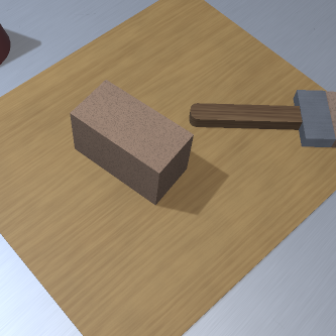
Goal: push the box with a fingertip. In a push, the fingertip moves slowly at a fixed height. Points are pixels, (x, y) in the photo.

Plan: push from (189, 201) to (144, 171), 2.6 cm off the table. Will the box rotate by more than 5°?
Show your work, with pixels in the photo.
In the photo, it goes mostly left.
The center of mass is at (130, 142).
The push's line passes below the center of mass.
Pushing left, below the center of mass, turns it clockwise.
Answer: Yes.
